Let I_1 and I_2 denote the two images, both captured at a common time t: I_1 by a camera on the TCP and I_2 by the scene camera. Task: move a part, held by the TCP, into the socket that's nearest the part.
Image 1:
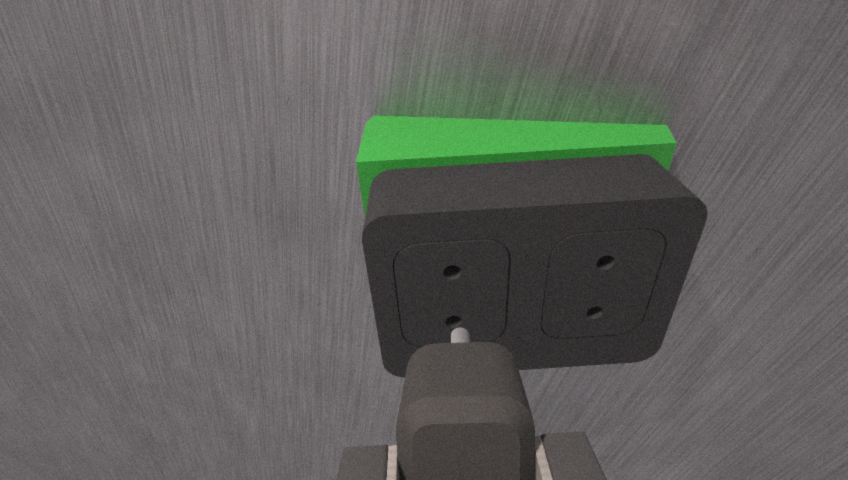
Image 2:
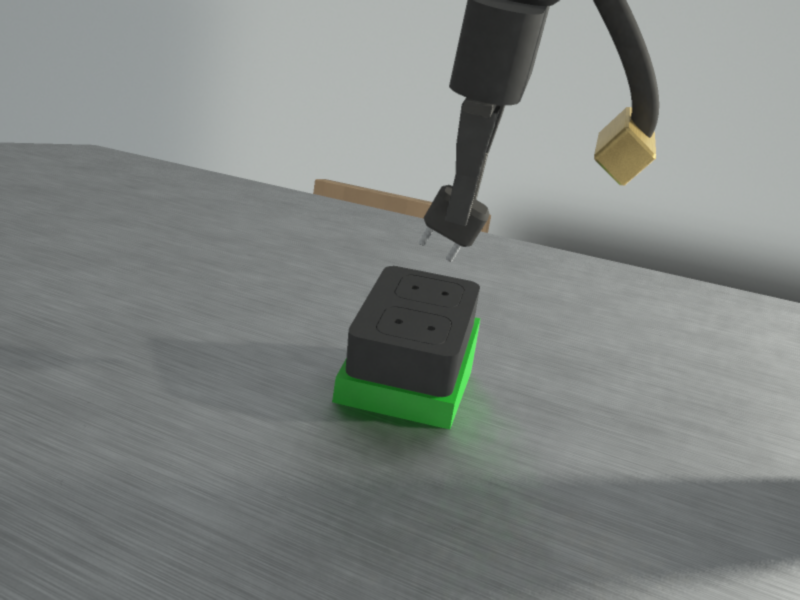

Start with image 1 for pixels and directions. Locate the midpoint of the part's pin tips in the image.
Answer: (461, 371)

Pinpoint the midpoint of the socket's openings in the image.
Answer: (453, 298)

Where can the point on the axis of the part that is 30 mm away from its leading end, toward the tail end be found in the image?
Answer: (465, 460)

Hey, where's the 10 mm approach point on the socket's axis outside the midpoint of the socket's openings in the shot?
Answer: (455, 322)

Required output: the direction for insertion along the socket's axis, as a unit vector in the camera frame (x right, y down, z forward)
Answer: [-0.05, -0.57, 0.82]

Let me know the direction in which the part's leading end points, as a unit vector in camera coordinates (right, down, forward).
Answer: [0.03, -0.24, 0.97]

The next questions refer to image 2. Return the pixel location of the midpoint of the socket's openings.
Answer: (429, 290)

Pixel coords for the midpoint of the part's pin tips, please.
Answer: (434, 252)

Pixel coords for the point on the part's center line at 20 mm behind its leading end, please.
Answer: (451, 225)

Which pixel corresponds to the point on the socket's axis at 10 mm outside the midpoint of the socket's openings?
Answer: (431, 276)

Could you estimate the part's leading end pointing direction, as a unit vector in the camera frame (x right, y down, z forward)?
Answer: [-0.45, 0.76, 0.47]

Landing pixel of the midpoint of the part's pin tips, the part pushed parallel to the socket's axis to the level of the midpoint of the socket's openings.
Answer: (429, 290)

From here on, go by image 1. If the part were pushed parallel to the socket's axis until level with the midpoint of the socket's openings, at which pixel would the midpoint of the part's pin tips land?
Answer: (453, 298)

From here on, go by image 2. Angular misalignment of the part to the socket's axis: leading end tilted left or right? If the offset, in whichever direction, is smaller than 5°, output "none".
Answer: Left

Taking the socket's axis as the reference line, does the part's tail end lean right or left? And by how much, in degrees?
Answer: Right, 21°
